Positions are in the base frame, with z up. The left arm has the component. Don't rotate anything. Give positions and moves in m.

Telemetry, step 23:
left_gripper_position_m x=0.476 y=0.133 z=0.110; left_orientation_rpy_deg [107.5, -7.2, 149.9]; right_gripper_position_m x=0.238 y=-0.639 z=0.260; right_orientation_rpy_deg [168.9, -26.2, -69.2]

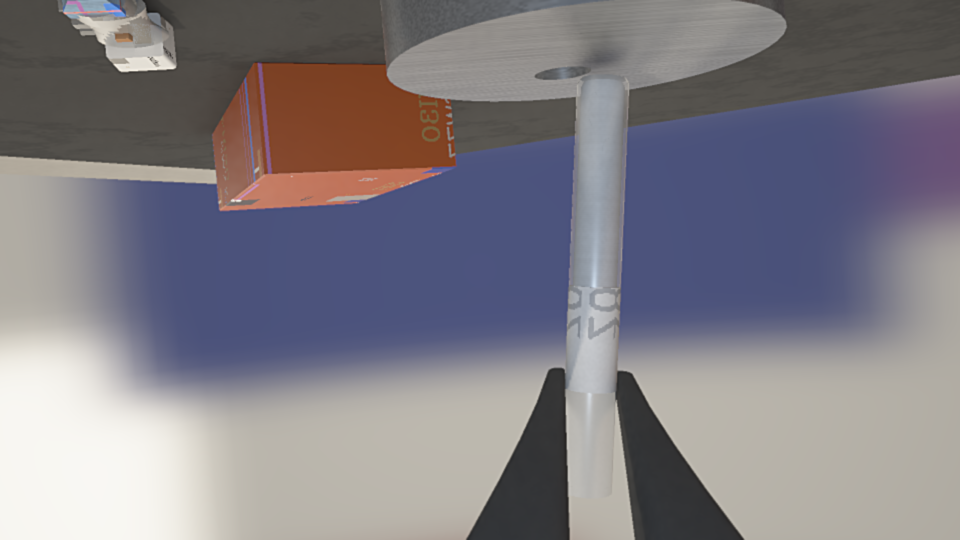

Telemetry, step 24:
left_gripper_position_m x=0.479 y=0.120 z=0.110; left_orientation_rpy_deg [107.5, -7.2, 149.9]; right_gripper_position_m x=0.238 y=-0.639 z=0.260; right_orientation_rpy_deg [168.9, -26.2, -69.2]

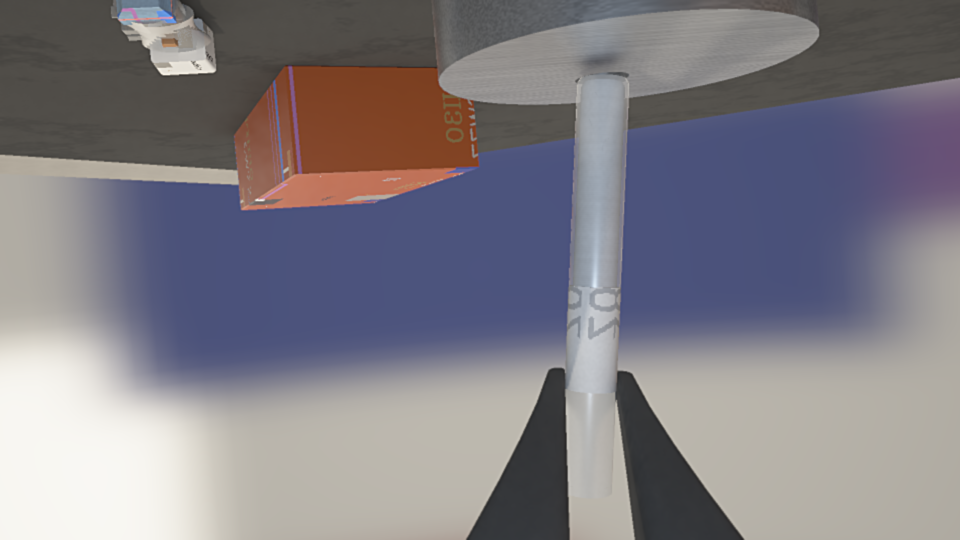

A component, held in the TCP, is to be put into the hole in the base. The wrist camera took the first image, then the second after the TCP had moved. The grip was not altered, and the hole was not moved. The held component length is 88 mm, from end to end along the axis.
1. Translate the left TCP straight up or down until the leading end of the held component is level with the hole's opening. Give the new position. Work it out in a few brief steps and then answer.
Now at x=0.479 y=0.120 z=0.110
Move by x=0.000 y=0.000 z=-0.002
x: 0.479 + 0.000 = 0.479
y: 0.120 + 0.000 = 0.120
z: 0.110 - 0.002 = 0.108
Final answer: x=0.479 y=0.120 z=0.108
